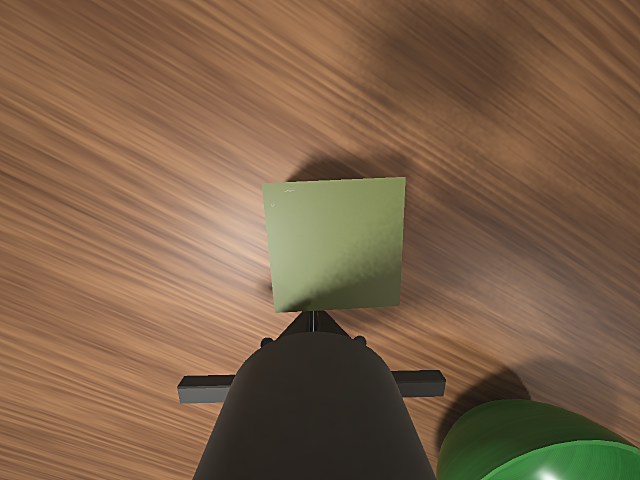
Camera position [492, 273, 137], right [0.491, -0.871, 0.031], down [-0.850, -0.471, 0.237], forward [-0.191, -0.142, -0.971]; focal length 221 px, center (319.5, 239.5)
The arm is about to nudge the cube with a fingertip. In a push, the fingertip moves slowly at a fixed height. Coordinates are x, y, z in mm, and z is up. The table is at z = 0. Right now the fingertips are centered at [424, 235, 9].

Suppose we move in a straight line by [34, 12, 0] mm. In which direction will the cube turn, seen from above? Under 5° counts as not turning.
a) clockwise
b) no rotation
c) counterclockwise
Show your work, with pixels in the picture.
The push goes from [313, 310] to [322, 258].
In the picture, it goes mostly up.
The center of mass is at [330, 235]. Projected to the push's height, it's at [328, 228].
The push's line passes through the center of mass.
Pushing up, through the center of mass, slides it with almost no turn.
Answer: b
